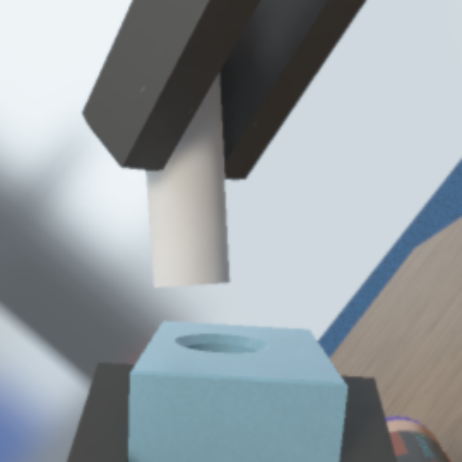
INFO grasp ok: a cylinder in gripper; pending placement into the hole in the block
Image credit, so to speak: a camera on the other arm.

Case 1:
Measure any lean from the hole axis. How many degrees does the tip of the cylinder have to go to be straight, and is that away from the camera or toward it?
5°, away from the camera
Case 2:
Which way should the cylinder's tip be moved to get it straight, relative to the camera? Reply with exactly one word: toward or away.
away
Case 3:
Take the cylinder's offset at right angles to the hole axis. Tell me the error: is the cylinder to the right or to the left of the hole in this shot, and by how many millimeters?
To the left, 6 millimeters
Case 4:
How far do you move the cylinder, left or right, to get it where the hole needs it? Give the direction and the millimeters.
6 mm right
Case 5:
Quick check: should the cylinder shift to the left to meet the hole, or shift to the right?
It should shift to the right.
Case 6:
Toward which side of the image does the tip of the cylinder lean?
Right
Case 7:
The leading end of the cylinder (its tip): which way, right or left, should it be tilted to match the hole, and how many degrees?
Left, 6°
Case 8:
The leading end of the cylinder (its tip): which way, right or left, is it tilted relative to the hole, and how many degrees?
Right, 6°
